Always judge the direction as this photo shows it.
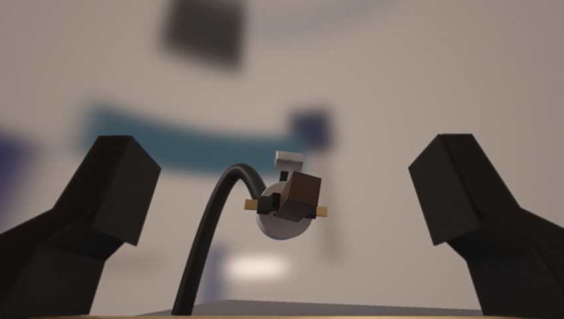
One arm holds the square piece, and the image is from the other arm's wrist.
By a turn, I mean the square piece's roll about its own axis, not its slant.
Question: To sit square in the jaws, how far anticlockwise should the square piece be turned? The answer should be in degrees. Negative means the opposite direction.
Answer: 10
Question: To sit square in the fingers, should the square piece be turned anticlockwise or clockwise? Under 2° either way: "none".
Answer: anticlockwise
